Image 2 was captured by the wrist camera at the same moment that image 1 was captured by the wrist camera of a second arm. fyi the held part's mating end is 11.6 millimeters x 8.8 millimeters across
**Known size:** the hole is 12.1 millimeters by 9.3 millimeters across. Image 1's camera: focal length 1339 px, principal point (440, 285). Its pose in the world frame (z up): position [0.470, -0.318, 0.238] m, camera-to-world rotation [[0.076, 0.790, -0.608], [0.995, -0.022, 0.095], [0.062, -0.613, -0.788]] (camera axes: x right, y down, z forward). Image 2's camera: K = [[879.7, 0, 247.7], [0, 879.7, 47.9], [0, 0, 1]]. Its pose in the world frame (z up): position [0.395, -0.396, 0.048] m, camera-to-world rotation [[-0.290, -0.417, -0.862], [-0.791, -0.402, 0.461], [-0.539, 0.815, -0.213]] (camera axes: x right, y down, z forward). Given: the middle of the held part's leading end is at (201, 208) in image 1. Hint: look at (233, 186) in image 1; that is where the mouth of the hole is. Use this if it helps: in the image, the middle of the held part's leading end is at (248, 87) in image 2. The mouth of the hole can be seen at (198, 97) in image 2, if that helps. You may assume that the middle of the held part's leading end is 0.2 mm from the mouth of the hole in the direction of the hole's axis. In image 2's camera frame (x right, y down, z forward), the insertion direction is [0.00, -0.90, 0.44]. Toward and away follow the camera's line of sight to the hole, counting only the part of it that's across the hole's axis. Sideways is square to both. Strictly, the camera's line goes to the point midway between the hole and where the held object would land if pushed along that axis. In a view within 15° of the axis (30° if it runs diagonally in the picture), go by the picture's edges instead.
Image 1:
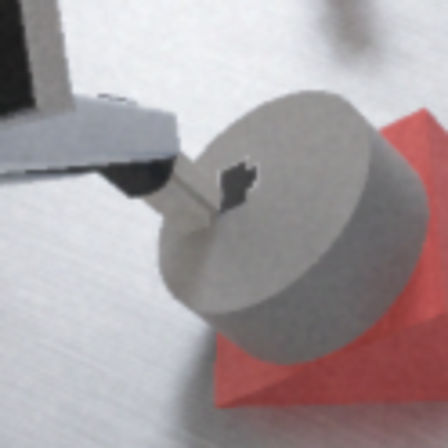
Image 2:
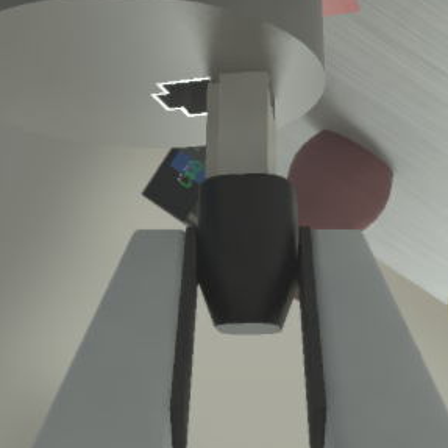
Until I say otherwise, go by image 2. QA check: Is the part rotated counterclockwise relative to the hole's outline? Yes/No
No
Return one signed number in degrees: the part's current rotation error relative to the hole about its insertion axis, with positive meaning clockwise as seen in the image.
9
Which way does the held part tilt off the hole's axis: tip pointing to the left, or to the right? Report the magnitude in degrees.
0°
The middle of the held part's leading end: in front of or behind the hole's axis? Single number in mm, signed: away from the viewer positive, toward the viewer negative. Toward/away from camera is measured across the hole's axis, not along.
-4
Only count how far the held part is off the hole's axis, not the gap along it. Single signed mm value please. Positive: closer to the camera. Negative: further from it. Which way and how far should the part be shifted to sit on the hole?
-4
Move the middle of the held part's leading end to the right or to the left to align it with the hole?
Left
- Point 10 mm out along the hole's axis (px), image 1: (202, 159)
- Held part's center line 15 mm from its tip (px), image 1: (153, 168)
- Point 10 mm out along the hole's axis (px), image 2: (197, 162)
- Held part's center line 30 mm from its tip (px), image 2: (248, 303)
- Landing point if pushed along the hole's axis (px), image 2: (248, 86)
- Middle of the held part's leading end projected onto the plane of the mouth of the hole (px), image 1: (201, 208)
